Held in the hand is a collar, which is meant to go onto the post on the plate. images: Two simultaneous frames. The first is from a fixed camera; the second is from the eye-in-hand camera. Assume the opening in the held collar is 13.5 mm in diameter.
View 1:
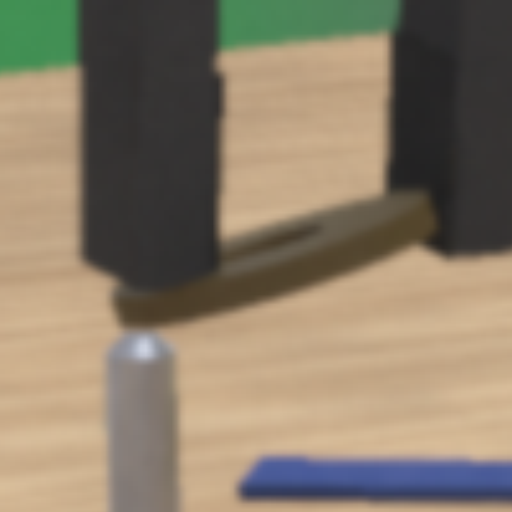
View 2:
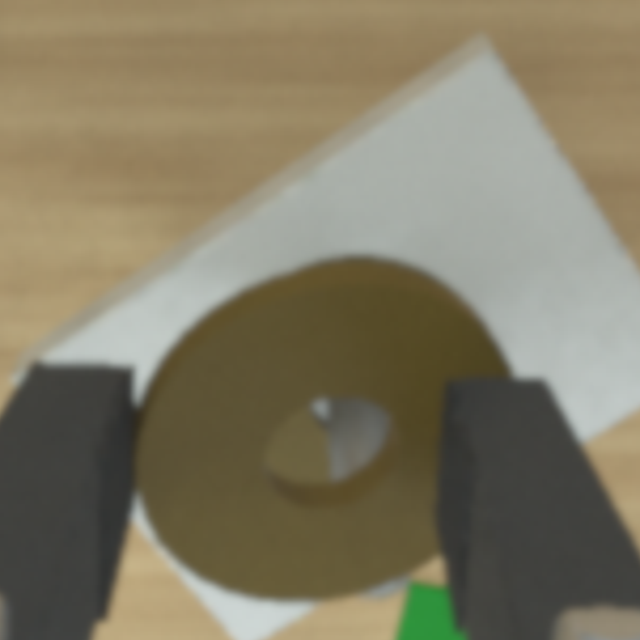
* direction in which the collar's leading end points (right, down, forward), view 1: [0.30, 0.95, 0.12]
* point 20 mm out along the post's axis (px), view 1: (135, 169)
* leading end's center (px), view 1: (278, 277)

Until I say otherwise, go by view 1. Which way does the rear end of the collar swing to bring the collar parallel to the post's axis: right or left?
right

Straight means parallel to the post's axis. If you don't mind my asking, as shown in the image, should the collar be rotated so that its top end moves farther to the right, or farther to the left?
Its top end should move 16.0° farther to the right.

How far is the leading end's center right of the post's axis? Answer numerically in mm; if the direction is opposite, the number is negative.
16.4
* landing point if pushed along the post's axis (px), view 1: (280, 360)
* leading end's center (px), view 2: (323, 430)

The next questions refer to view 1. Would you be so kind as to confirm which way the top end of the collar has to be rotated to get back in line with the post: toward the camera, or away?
Toward

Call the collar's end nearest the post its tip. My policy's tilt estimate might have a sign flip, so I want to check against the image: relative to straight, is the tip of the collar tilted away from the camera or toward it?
The tip is tilted toward the camera.
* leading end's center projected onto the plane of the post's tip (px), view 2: (321, 389)

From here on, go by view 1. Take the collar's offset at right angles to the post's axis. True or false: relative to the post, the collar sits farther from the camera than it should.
False

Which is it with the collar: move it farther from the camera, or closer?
Move it farther from the camera, 16.9 mm.
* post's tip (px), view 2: (375, 576)
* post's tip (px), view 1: (139, 335)

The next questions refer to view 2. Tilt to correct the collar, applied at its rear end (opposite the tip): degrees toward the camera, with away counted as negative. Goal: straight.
12.0°

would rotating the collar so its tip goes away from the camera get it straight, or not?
yes
